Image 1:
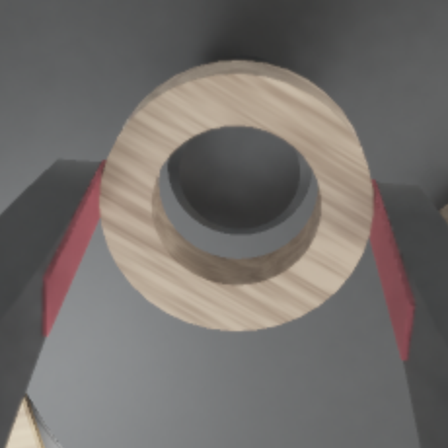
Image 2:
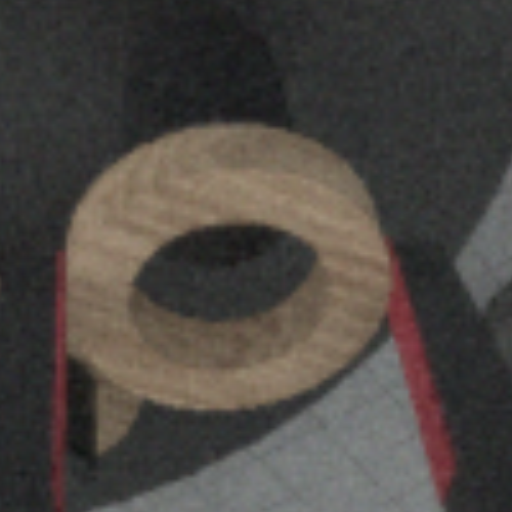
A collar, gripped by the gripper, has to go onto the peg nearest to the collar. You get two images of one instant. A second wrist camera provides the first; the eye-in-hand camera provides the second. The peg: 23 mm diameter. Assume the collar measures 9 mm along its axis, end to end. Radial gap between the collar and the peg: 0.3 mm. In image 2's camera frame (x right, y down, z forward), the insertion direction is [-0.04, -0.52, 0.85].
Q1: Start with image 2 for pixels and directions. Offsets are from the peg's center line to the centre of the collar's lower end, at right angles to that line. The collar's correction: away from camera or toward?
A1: Toward the camera.
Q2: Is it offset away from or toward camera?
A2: Away
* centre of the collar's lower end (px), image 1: [238, 185]
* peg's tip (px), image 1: [239, 173]
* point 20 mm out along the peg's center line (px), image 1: [235, 230]
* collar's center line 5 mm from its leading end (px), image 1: [237, 197]
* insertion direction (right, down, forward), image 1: [-0.01, -0.27, 0.96]
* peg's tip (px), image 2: [218, 207]
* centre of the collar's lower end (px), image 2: [223, 251]
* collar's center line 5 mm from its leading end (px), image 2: [227, 279]
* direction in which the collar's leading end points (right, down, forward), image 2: [-0.04, -0.56, 0.83]
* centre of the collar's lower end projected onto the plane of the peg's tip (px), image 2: [218, 215]
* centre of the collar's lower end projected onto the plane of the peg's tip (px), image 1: [240, 166]
